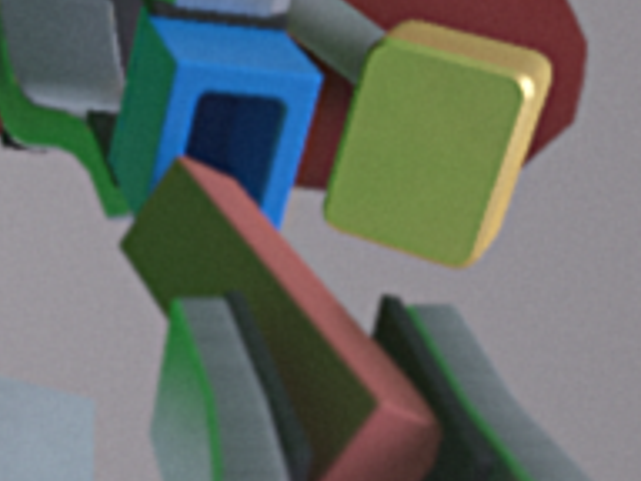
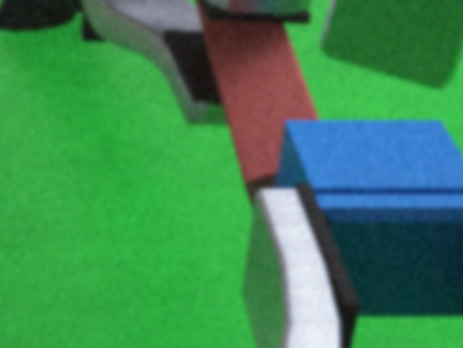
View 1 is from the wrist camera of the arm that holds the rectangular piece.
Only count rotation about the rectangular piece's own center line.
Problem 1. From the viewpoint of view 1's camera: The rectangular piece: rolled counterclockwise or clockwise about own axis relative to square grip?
Clockwise

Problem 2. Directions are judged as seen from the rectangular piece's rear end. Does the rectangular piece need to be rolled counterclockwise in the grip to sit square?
Yes

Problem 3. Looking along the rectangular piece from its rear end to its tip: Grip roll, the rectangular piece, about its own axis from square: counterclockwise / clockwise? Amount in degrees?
25.9° clockwise

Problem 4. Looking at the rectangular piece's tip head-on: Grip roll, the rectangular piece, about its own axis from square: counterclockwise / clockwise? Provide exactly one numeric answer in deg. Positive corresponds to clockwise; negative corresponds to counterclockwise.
-25.9
